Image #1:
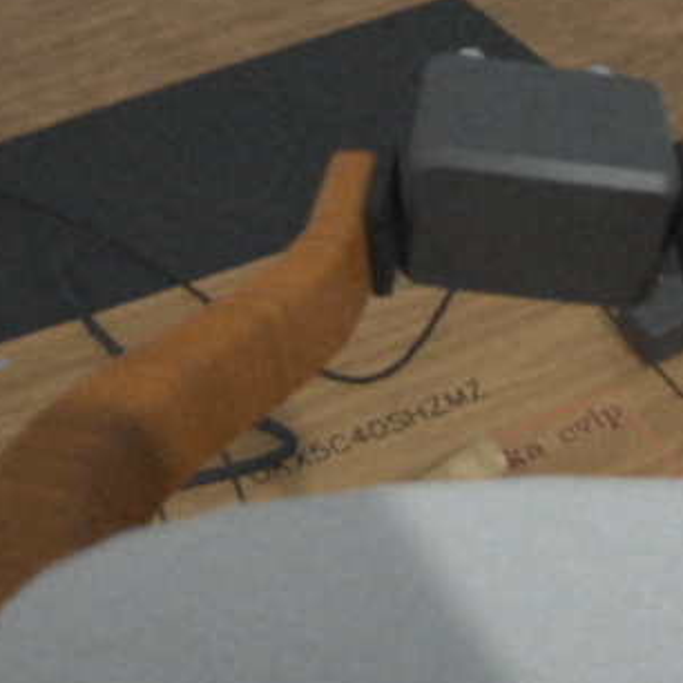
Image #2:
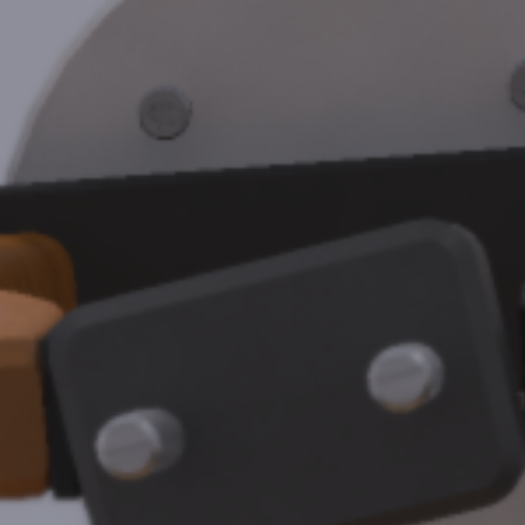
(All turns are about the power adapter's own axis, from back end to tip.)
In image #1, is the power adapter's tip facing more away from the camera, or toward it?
Away

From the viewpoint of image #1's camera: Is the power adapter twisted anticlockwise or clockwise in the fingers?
Clockwise
